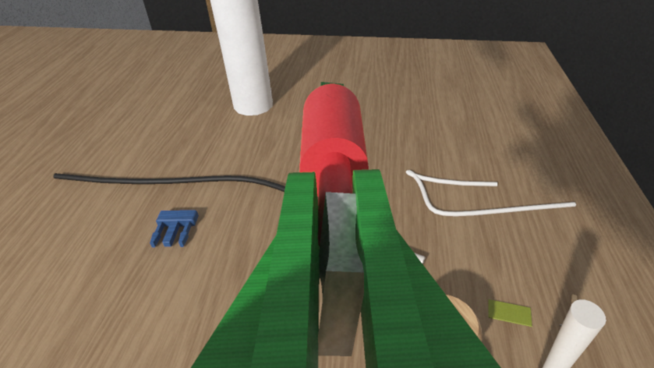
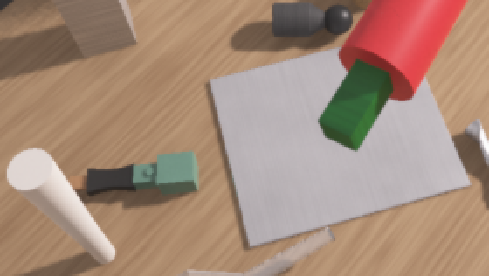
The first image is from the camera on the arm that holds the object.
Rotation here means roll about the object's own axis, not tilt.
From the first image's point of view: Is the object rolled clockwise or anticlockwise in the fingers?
Clockwise

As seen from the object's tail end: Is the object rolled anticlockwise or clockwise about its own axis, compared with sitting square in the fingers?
Clockwise

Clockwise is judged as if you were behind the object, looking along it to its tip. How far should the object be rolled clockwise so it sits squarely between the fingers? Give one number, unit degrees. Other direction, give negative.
-8
